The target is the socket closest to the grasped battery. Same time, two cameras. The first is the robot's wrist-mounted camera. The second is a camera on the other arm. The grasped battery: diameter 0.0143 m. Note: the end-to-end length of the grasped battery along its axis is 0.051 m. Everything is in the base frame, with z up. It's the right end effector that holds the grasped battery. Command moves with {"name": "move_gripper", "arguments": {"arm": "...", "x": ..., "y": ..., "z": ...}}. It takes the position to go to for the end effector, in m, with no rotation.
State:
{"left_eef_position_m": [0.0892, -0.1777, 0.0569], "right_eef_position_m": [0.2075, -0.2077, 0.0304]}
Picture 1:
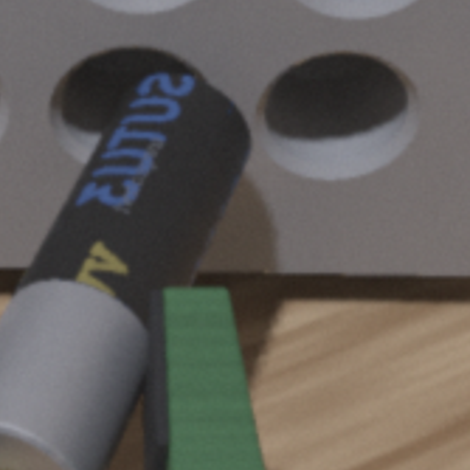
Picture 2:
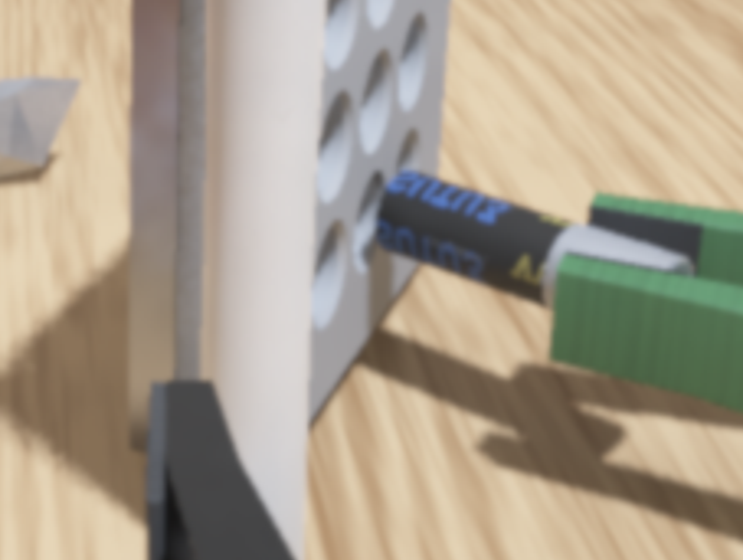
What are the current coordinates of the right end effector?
[0.2075, -0.2077, 0.0304]

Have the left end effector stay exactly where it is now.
{"name": "move_gripper", "arguments": {"arm": "left", "x": 0.0892, "y": -0.1777, "z": 0.0569}}
